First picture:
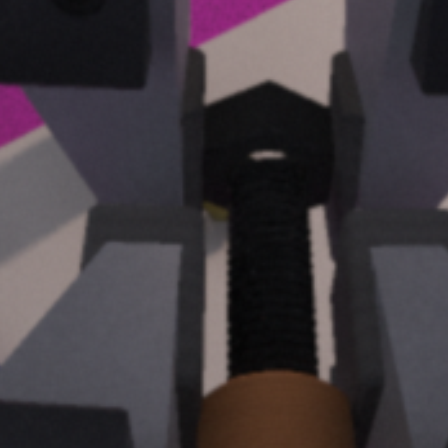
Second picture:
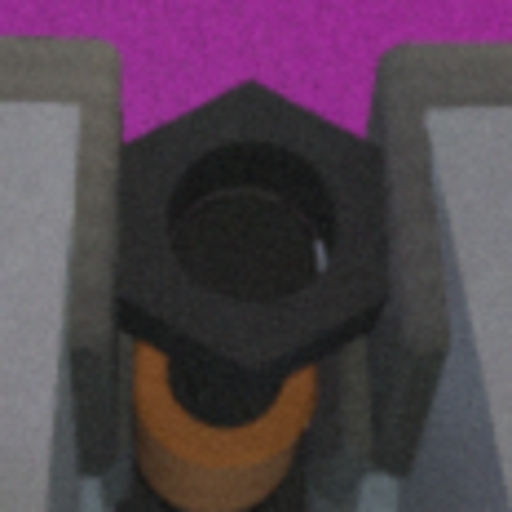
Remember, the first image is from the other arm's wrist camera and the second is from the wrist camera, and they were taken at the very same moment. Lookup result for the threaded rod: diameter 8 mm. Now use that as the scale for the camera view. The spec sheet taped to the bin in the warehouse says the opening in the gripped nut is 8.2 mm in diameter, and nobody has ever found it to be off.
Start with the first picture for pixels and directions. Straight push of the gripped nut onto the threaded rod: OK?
Yes. It's lined up and straight, so guide it straight on.
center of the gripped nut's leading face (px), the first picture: (267, 180)
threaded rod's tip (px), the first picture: (267, 182)
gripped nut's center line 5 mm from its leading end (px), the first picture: (266, 144)
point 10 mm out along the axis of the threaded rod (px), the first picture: (265, 112)
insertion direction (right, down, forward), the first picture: [0.04, 0.61, -0.79]
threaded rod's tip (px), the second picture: (245, 262)
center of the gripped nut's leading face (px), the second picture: (244, 262)
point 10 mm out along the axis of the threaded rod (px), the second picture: (256, 198)
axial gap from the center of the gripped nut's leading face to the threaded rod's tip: 0.2 mm
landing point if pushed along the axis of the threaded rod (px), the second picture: (244, 263)
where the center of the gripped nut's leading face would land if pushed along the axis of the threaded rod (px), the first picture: (267, 181)
